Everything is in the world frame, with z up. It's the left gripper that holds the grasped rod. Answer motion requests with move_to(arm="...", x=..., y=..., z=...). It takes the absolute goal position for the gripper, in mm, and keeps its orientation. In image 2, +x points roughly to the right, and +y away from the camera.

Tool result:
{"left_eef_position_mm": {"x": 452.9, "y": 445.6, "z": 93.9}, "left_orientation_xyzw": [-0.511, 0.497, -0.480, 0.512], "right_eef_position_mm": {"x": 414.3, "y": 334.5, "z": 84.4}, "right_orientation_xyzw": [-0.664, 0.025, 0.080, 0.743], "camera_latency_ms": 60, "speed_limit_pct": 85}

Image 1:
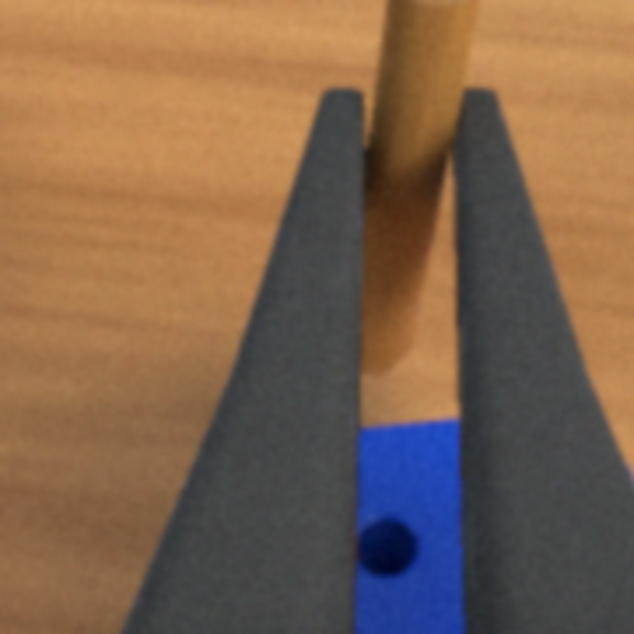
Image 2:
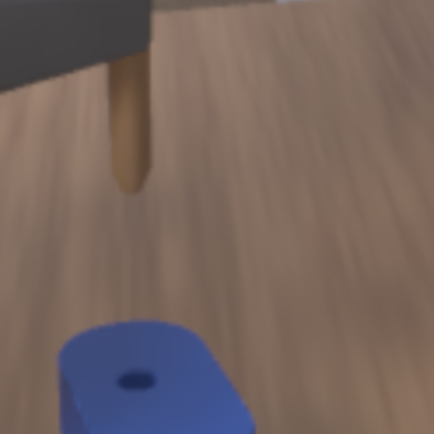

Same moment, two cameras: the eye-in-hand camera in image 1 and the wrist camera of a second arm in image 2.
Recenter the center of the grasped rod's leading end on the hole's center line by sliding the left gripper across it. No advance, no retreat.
move_to(arm="left", x=453.5, y=445.6, z=93.9)
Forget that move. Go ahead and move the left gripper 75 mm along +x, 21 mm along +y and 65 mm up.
move_to(arm="left", x=527.9, y=466.6, z=158.9)
